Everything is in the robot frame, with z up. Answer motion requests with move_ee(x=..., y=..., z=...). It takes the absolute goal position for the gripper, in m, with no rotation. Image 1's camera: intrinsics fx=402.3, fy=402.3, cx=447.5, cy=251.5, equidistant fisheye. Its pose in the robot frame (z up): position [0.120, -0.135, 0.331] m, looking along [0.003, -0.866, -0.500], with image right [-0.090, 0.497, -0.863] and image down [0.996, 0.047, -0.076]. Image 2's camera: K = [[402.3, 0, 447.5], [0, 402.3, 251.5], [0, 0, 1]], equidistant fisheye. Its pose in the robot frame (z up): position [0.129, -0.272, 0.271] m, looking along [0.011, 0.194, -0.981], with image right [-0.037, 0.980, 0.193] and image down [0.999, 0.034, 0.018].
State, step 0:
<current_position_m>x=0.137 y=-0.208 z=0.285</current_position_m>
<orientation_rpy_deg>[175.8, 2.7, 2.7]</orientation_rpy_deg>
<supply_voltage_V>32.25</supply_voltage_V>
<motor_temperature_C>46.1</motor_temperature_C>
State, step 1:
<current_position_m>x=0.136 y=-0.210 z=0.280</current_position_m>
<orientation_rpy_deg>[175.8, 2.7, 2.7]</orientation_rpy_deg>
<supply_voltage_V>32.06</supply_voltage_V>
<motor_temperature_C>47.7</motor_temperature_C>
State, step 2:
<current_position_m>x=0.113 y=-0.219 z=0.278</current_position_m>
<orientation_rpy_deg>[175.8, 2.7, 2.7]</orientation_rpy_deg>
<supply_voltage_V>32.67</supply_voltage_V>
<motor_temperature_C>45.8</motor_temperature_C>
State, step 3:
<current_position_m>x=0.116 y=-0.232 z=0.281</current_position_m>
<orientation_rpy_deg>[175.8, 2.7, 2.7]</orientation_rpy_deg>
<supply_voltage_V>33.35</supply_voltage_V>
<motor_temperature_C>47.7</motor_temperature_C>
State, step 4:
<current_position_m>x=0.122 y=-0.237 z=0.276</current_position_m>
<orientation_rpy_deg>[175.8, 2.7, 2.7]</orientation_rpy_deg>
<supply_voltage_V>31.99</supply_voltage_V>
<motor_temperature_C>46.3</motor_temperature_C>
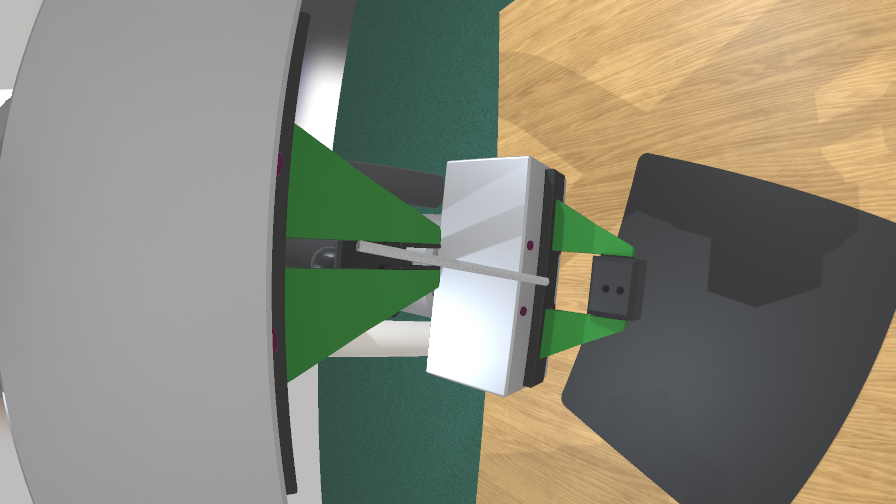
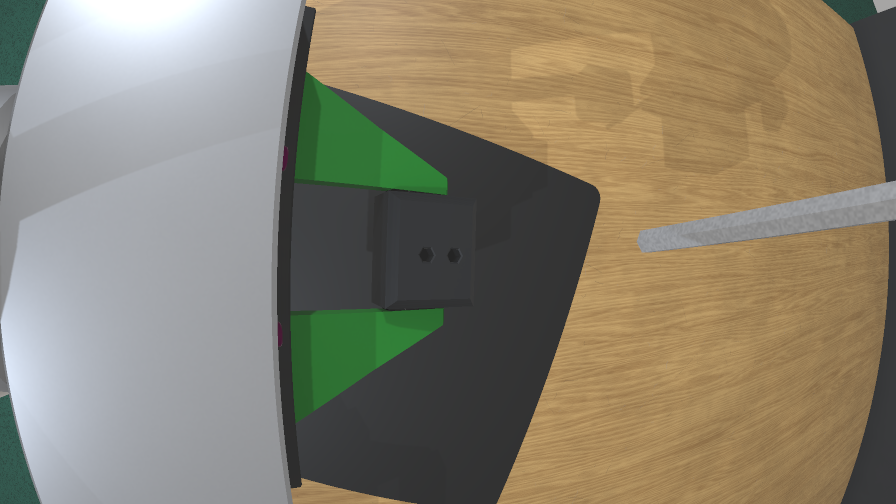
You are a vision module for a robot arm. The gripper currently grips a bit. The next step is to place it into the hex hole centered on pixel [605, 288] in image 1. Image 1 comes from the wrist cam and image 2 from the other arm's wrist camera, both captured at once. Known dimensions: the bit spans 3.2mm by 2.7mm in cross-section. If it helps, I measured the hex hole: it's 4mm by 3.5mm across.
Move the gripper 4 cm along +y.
move_ee(x=0.122, y=-0.197, z=0.276)
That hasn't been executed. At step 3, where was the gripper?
x=0.116 y=-0.232 z=0.281
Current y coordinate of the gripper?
-0.237 m
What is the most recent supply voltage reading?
31.99 V
